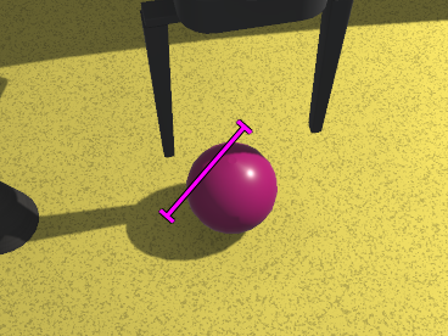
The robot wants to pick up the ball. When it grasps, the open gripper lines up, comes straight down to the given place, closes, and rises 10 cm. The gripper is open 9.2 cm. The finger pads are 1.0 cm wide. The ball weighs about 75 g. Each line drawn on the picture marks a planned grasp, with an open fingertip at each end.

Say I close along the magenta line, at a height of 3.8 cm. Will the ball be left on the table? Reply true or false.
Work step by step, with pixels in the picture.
Open fingertips: [166, 216] and [244, 126]
Way in: clear.
The fingers overlap it by 2.0 cm from their tips.
They meet a corner or a slope.
That's too steep for friction to hold.
Answer: true
